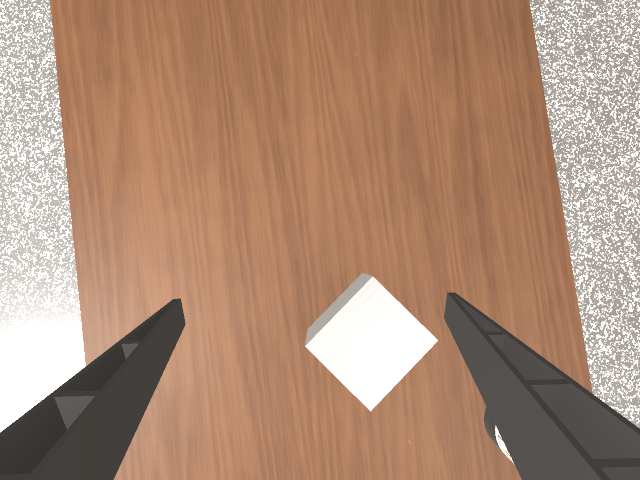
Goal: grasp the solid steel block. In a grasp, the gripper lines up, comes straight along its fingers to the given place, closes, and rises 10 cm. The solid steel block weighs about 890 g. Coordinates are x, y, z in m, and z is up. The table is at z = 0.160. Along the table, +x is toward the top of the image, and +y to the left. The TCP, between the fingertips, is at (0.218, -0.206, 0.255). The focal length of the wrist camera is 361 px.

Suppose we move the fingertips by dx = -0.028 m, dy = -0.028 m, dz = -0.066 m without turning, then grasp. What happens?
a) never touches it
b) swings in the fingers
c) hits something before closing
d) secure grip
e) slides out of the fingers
d

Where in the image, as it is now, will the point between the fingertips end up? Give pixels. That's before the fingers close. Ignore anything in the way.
(364, 340)
